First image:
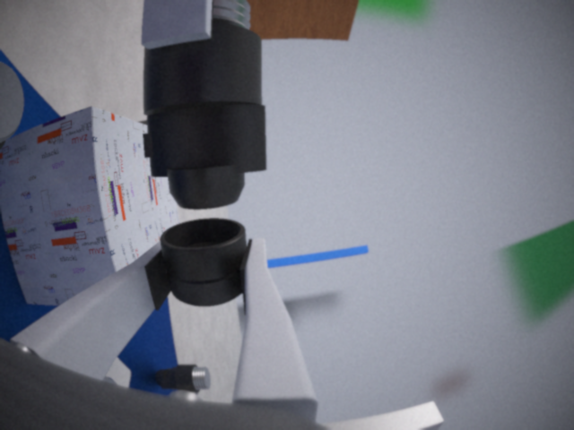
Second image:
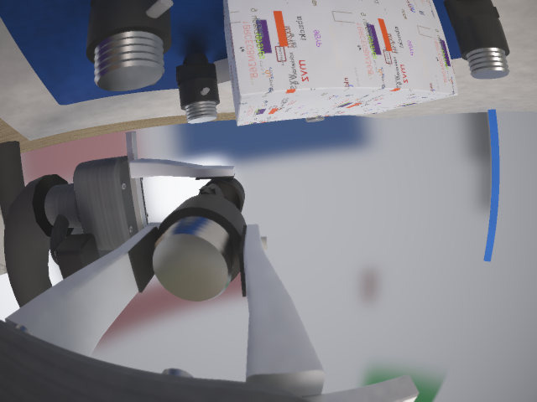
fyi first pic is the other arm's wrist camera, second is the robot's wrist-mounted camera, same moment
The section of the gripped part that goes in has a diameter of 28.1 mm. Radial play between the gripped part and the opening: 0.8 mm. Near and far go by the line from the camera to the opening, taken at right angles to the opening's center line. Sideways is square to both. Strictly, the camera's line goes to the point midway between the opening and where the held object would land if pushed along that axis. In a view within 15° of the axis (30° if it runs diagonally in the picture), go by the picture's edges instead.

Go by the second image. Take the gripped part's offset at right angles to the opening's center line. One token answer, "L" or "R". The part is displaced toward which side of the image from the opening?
R

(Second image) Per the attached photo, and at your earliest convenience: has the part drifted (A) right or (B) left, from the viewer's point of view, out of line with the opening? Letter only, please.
A

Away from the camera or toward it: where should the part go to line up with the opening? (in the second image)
Toward it

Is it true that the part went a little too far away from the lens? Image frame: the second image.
Yes
